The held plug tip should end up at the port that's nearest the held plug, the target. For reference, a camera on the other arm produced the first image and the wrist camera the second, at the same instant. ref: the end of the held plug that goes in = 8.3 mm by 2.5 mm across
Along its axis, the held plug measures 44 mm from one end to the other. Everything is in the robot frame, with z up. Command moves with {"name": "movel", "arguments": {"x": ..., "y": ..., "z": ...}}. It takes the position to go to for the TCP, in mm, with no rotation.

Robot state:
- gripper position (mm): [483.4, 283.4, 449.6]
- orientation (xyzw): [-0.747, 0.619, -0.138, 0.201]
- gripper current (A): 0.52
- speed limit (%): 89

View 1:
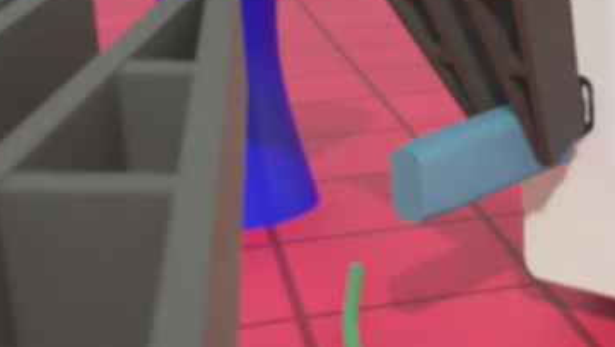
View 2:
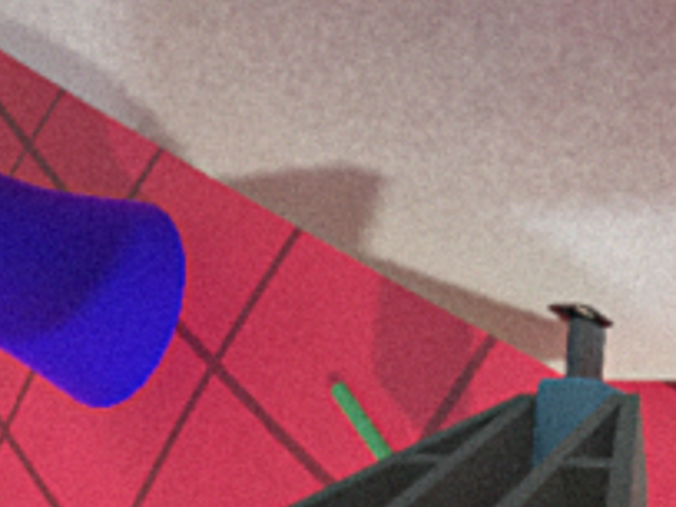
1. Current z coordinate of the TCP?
449.6 mm
